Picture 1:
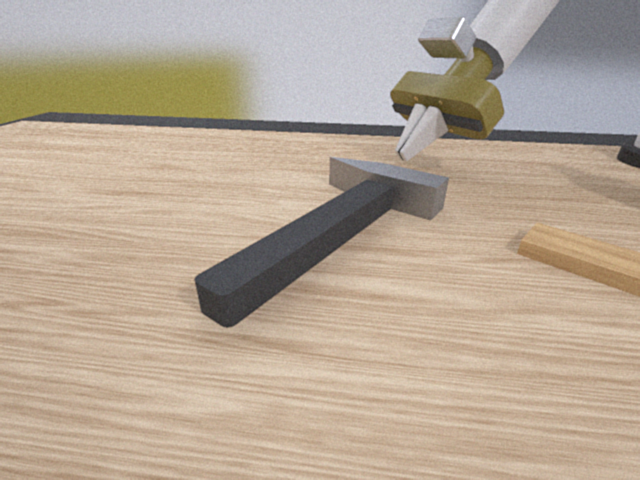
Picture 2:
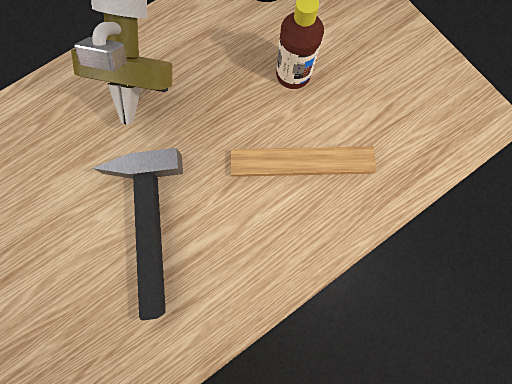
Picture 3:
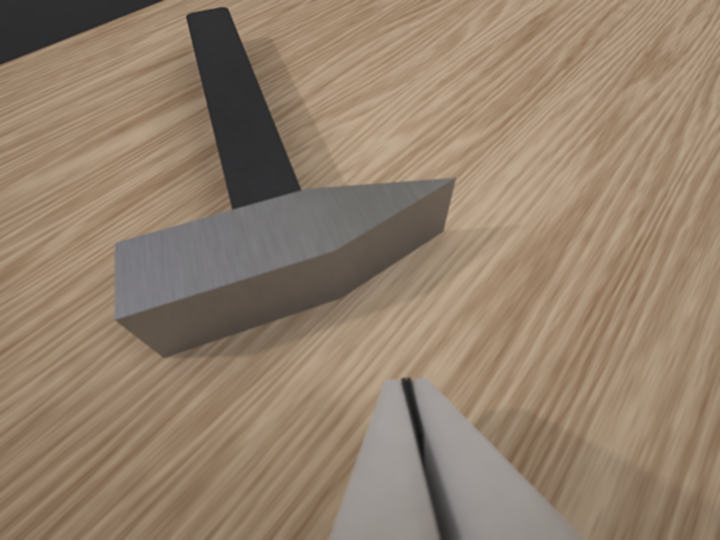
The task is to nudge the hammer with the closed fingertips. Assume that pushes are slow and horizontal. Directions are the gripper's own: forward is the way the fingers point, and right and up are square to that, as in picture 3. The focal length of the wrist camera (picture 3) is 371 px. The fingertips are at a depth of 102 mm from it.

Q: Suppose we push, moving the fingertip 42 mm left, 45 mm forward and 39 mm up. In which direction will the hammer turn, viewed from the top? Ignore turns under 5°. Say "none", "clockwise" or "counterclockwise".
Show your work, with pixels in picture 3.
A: The push goes from (406, 402) to (274, 240).
In picture 3, it goes mostly up.
The center of mass is at (270, 239). Projected to the push's height, it's at (264, 223).
The push's line passes through the center of mass.
Pushing up, through the center of mass, slides it with almost no turn.
Answer: none

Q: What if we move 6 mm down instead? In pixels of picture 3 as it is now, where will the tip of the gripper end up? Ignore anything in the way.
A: (406, 422)

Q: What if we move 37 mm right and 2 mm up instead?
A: (543, 389)

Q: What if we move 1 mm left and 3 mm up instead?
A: (403, 394)

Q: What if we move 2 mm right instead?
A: (412, 402)
